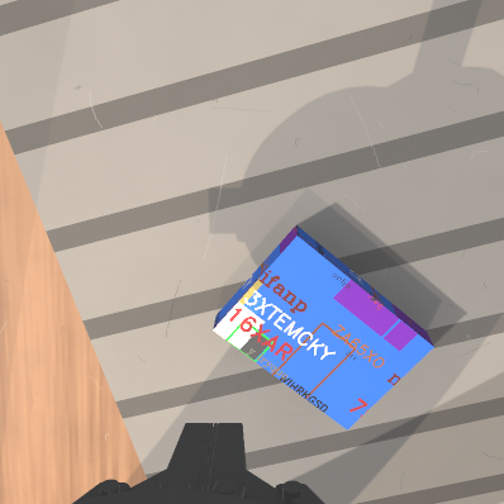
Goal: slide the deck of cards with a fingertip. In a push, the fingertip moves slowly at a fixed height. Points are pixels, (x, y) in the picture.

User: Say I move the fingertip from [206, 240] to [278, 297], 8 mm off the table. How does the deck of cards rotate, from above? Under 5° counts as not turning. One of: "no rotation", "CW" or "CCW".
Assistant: no rotation
